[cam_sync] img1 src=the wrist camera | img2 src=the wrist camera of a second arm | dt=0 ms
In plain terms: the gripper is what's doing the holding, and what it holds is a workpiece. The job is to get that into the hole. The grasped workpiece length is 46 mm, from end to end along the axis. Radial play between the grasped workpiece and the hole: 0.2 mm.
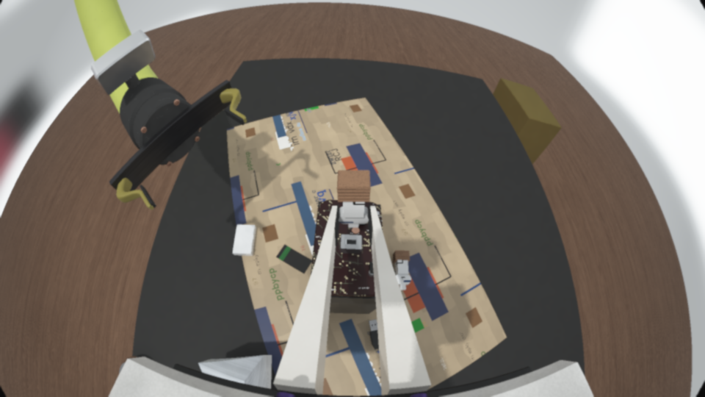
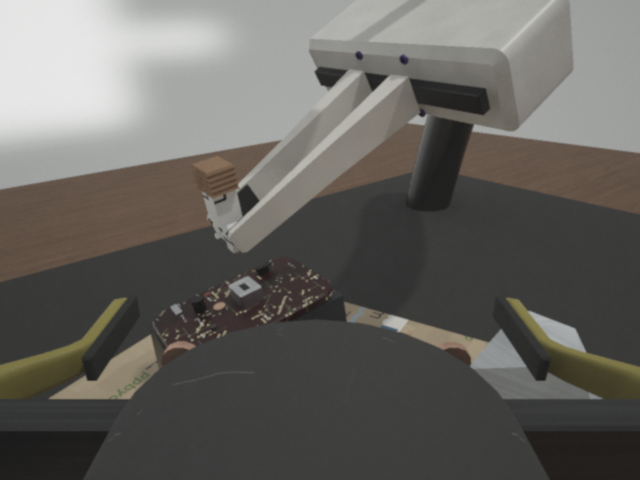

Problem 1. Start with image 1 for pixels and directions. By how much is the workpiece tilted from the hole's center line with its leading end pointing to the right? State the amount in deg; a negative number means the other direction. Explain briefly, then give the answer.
Leading end at (353, 225)
30 mm back along its center line: (353, 197)
If it were straight, that would be at (357, 197)
The difference has a component of 3.7 px to the left
At about 1.71 px/mm, that's 3.7 / 1.71 = 2.2 mm
Its back end leans asin(2.2 / 30) = 4° that way, so its leading end points to the right
Answer: 4
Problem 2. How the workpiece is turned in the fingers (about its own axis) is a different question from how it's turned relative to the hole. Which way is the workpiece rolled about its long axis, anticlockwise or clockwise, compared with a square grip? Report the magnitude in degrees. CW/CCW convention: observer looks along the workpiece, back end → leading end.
0°
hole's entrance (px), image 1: (351, 241)
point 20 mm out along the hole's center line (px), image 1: (353, 227)
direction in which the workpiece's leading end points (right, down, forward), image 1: [0.00, 0.66, 0.76]
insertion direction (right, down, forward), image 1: [-0.07, 0.65, 0.76]
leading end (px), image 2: (234, 250)
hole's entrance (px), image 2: (244, 286)
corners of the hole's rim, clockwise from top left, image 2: (238, 285), (244, 282), (250, 287), (244, 290)
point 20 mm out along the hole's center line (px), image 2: (235, 253)
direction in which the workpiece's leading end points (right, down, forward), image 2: [0.12, 0.85, 0.51]
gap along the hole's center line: 21.8 mm
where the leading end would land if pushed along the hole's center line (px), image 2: (244, 286)
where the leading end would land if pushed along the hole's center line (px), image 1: (351, 241)
